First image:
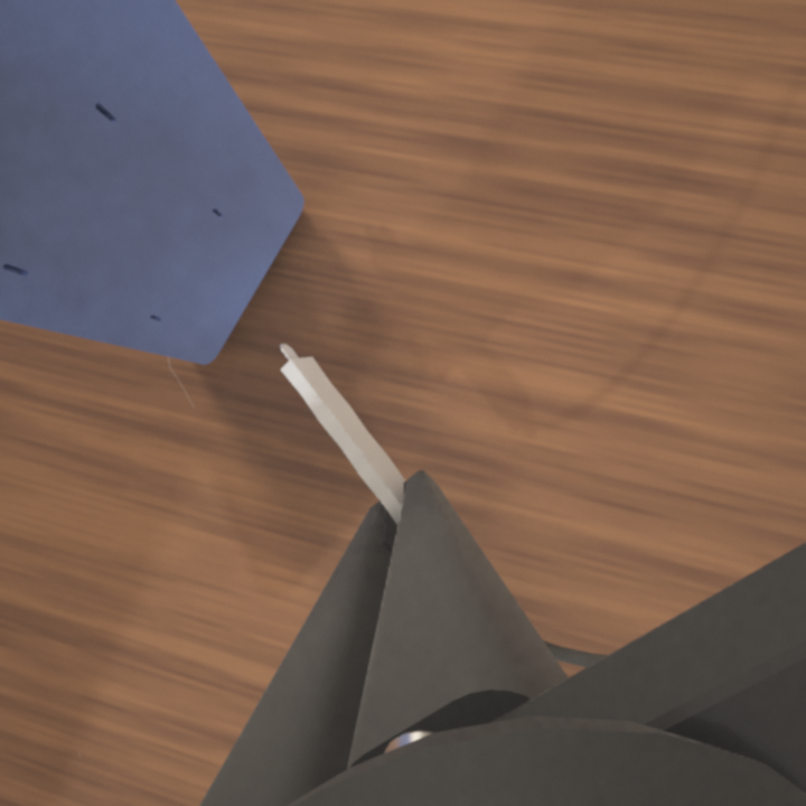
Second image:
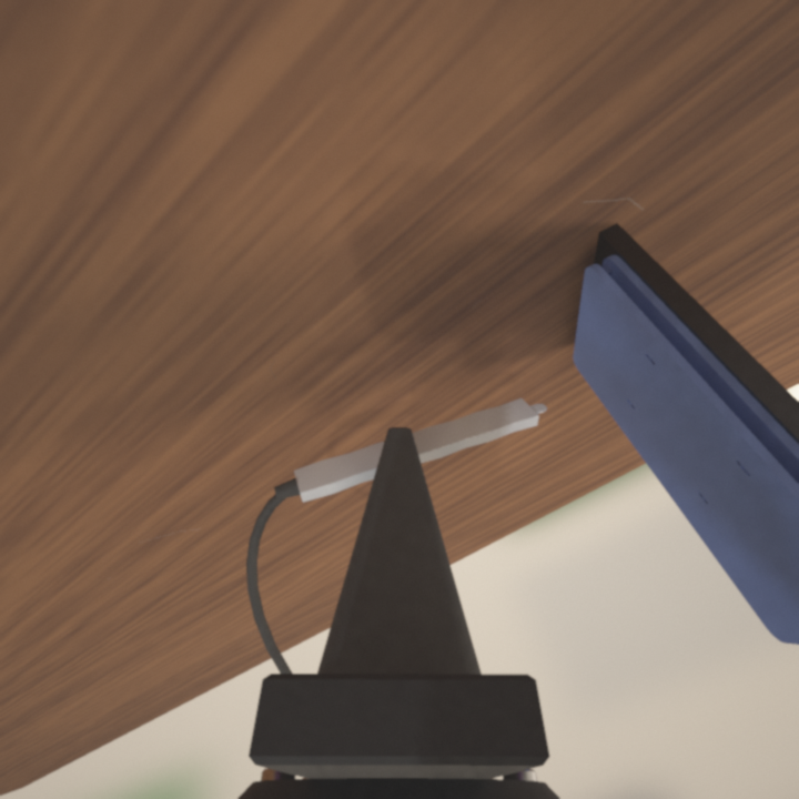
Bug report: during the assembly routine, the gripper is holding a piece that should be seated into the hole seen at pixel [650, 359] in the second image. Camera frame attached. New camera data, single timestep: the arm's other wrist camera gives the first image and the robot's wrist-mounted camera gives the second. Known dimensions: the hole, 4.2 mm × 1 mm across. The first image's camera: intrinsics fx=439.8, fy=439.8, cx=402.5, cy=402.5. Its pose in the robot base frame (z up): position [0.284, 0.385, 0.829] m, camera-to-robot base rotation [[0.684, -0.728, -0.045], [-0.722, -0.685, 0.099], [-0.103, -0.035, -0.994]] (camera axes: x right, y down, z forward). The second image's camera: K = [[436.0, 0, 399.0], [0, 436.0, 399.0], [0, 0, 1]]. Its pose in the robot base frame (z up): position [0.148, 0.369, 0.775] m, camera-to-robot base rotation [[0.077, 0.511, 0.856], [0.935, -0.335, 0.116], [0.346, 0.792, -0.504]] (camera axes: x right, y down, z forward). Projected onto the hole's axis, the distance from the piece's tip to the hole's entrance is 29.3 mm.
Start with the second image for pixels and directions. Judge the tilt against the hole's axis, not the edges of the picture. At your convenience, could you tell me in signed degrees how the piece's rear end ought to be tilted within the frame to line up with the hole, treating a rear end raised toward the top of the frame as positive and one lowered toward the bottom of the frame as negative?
-6°
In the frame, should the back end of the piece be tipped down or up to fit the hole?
down
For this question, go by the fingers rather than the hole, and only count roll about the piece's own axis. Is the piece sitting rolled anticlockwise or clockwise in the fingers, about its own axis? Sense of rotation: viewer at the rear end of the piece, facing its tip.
anticlockwise
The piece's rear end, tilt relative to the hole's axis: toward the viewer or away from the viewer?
toward
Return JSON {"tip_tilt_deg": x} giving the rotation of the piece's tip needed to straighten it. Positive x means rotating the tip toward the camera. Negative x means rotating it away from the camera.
{"tip_tilt_deg": 20}
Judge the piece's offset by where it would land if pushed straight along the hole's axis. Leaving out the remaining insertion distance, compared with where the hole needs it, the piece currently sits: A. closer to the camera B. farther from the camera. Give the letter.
B
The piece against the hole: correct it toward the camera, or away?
toward the camera
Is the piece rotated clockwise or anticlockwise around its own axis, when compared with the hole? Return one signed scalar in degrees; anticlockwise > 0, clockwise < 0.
19
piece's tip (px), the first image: (283, 344)
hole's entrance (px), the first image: (156, 318)
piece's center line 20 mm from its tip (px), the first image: (330, 407)
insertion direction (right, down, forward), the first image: [-0.85, -0.52, 0.11]
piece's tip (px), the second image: (545, 406)
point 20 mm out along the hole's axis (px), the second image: (584, 390)
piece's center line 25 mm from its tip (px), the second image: (474, 429)
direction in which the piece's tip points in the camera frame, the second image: [0.93, -0.27, 0.25]
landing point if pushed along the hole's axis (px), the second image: (632, 364)
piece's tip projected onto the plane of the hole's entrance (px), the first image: (189, 287)
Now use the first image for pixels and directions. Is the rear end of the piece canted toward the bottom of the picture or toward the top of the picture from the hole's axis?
down
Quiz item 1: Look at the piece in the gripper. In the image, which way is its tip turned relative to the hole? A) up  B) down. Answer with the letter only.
A
